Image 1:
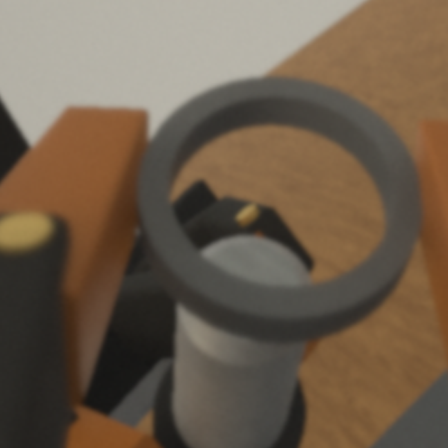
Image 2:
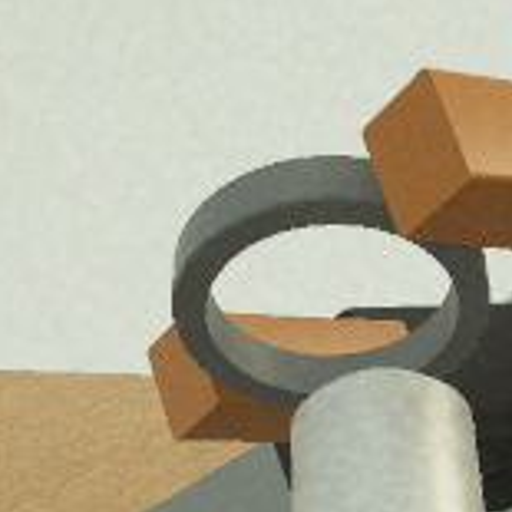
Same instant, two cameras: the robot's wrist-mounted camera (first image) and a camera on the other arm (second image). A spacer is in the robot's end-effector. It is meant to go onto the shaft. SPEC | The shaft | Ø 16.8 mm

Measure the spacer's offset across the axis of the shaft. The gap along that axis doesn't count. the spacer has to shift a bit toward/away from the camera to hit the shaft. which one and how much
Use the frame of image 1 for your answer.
toward, 3.5 mm

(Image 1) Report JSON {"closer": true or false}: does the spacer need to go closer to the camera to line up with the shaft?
{"closer": true}

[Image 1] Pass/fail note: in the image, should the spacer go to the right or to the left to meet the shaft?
To the left

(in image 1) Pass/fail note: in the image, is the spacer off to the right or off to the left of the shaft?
Off to the right

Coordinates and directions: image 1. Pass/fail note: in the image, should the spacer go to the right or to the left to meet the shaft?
To the left
